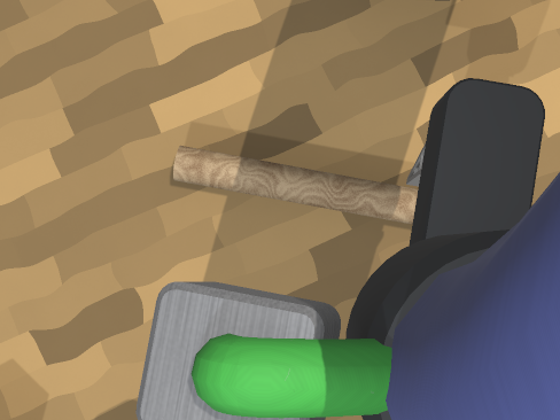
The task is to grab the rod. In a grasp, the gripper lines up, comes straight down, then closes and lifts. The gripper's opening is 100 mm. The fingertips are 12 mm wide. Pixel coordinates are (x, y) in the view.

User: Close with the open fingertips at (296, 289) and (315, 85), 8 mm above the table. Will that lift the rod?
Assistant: Yes
